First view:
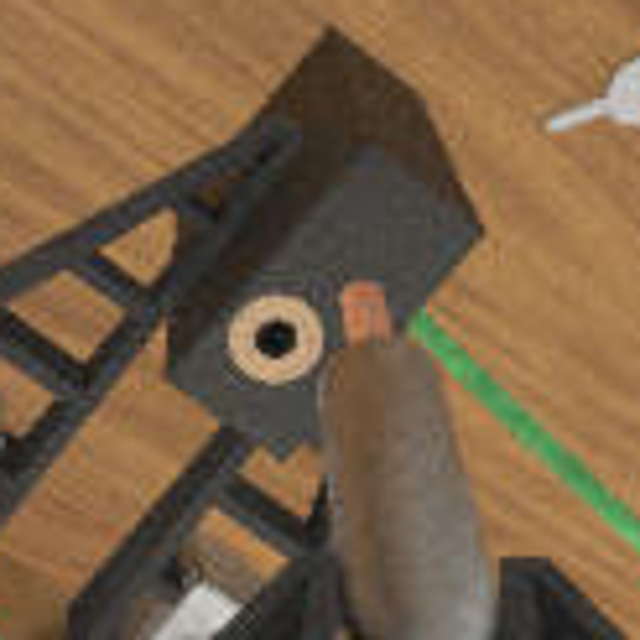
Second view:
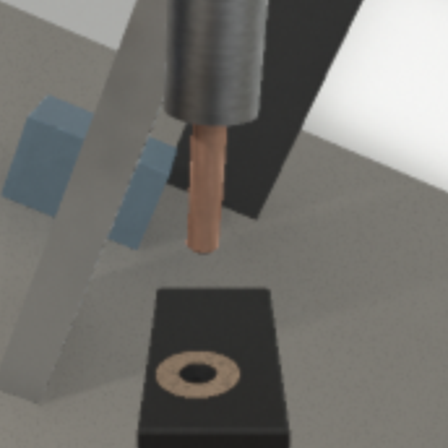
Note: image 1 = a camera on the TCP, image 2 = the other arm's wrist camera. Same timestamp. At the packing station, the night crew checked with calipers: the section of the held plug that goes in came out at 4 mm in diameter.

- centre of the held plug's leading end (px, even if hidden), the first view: (361, 295)
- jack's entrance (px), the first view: (276, 338)
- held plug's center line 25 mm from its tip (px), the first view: (388, 434)
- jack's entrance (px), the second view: (197, 373)
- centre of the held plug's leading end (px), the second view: (202, 248)
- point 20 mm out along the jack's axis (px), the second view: (196, 212)
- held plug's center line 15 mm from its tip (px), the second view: (209, 134)
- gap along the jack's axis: 10.6 mm
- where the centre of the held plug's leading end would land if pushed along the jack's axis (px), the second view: (202, 323)
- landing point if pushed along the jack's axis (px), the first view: (352, 257)

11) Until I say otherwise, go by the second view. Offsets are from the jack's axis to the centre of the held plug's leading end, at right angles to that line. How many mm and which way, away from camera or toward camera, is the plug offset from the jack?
11.7 mm away from the camera.

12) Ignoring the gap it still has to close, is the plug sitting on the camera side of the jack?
No

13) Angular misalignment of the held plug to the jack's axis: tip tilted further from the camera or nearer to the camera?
further

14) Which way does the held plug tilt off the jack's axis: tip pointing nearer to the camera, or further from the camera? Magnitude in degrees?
4 degrees further

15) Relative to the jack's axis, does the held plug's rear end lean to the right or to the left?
right
